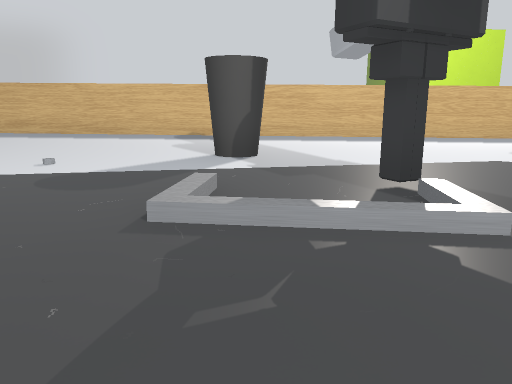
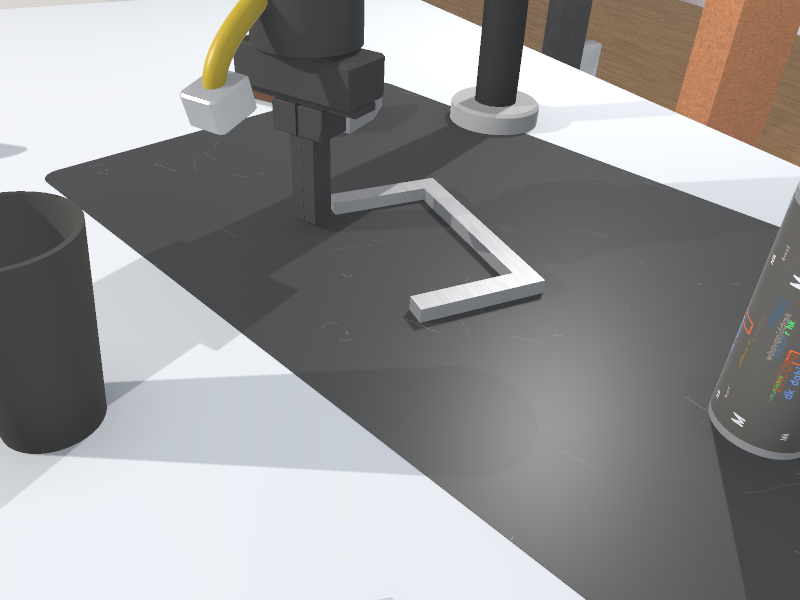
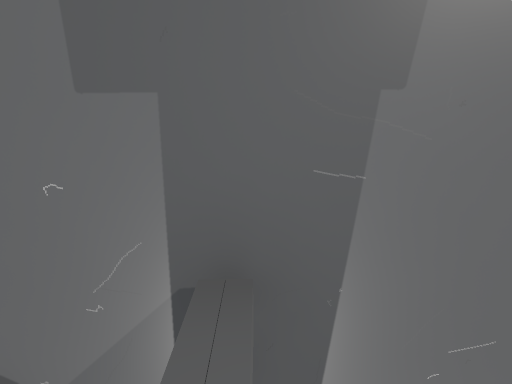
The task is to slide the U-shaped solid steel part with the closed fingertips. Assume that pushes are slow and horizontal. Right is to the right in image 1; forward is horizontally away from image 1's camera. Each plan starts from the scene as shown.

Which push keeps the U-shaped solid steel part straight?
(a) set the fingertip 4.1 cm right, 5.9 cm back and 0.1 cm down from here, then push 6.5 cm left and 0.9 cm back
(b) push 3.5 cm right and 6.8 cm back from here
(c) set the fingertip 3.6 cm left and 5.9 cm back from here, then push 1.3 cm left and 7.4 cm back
(a)

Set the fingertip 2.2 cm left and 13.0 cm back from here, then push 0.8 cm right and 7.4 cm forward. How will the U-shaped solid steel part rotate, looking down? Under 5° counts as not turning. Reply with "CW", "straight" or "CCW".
CCW

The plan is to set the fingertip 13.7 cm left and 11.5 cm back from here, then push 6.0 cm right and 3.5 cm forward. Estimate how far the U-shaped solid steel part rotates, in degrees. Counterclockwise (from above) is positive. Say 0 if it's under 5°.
-16

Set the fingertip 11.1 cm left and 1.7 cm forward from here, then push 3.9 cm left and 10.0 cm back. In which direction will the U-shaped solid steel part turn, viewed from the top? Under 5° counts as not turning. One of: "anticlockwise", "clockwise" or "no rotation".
anticlockwise

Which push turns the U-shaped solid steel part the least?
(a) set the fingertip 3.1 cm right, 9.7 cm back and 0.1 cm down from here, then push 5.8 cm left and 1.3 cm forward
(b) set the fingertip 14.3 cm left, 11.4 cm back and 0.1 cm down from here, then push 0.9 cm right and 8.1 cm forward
(a)

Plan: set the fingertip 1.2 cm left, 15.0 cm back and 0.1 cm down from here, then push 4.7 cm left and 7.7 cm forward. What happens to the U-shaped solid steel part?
It slides, and turns counterclockwise by about 20° (seen from above).

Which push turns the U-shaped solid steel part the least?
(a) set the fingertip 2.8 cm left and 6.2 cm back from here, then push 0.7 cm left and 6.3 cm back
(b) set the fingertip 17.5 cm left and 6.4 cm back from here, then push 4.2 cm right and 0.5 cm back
(b)

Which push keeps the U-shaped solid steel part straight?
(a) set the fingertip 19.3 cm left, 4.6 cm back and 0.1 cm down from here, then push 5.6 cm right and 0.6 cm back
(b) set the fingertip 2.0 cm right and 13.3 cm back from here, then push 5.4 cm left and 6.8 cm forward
(a)

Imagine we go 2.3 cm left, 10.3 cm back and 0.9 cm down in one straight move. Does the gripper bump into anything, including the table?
Yes.

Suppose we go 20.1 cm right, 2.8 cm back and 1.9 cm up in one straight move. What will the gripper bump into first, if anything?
Nothing
